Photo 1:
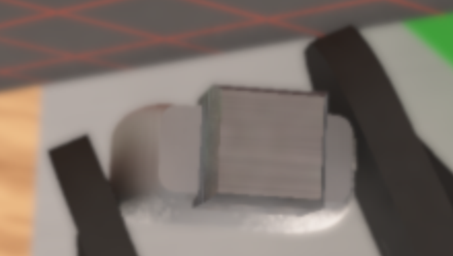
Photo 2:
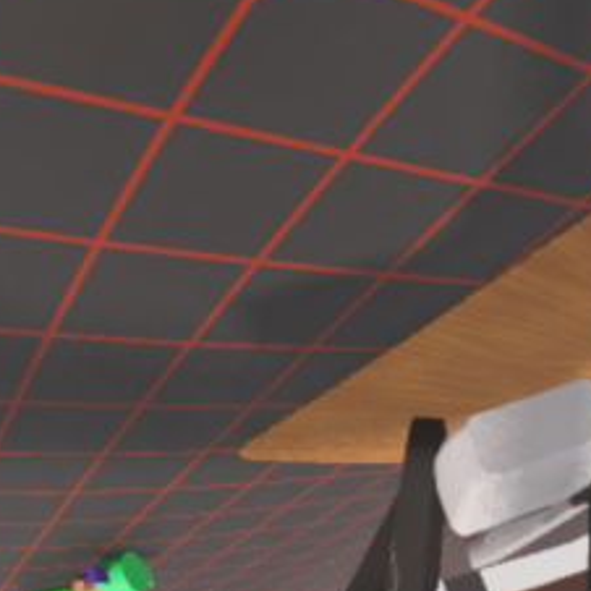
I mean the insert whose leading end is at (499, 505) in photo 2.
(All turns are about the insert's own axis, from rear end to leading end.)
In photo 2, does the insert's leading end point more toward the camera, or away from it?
Away

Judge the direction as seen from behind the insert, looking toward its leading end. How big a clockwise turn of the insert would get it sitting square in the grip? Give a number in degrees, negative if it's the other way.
26

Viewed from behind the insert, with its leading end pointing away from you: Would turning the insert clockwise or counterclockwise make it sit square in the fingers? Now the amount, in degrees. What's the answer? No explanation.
Clockwise, 26°

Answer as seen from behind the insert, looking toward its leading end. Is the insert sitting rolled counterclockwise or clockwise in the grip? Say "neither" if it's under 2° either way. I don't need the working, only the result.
Counterclockwise
